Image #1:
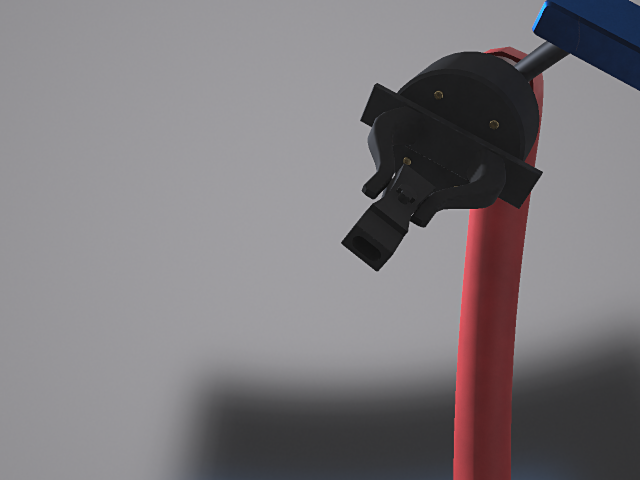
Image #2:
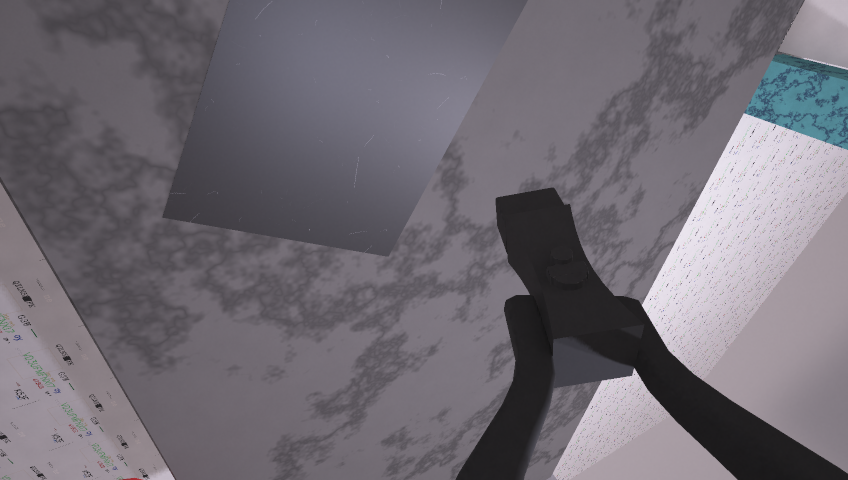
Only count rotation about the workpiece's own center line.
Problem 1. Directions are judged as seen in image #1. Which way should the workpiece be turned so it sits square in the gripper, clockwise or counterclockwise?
counterclockwise

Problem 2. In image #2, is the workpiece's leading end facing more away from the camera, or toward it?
away
